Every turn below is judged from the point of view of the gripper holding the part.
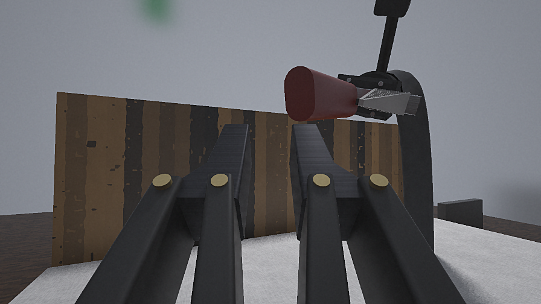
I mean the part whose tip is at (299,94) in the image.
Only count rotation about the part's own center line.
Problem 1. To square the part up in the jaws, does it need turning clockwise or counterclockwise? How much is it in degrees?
16.4 deg counterclockwise
